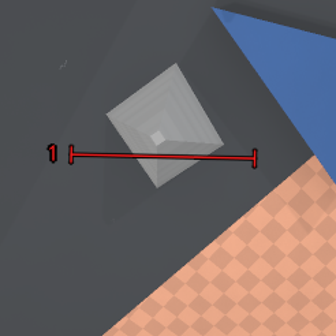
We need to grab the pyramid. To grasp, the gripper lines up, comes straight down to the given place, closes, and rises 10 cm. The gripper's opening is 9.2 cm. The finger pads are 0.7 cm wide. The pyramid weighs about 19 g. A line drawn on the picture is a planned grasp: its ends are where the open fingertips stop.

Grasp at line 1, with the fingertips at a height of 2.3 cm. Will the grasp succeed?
No
